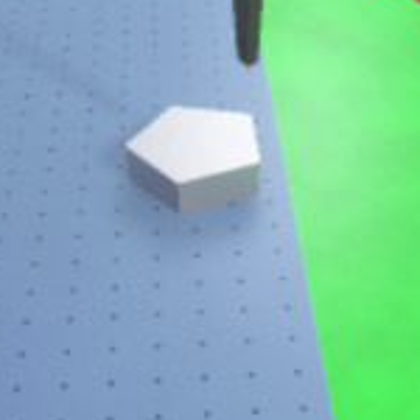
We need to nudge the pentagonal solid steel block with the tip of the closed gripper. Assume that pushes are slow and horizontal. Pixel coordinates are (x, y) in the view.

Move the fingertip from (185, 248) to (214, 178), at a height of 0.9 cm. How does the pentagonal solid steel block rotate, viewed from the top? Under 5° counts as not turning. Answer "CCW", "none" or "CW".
CCW

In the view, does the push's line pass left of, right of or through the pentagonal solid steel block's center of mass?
Right of it

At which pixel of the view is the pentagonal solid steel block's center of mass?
(197, 157)

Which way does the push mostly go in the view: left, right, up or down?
up
